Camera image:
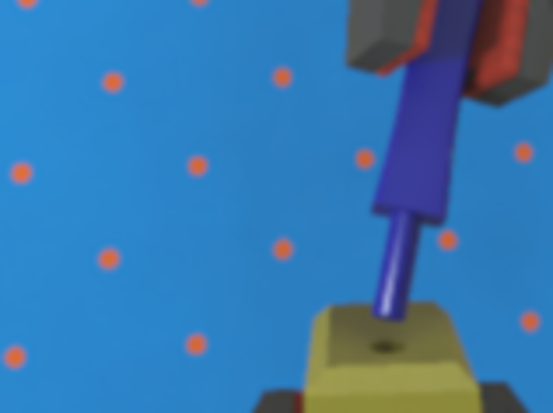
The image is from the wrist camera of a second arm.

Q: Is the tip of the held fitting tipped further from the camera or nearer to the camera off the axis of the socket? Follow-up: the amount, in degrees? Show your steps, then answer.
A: If it were straight, the held fitting would be seen about 79° from end-on
It's seen about 95° from end-on
Its back end leans 95 - 79 = 16° further from the camera, so its tip points nearer to the camera
So: nearer, 16°
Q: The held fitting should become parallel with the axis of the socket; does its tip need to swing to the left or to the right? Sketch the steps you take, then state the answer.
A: Tip at (388, 318)
20 mm back along its center line: (430, 94)
If it were straight, that would be at (385, 83)
The difference has a component of 45.4 px to the right
At about 10.92 px/mm, that's 45.4 / 10.92 = 4.2 mm
Its back end leans asin(4.2 / 20) = 12° that way, so its tip points to the left
So: right
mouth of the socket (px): (387, 346)
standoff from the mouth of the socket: 2.9 mm
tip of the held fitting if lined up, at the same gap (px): (387, 312)
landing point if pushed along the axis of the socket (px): (388, 353)
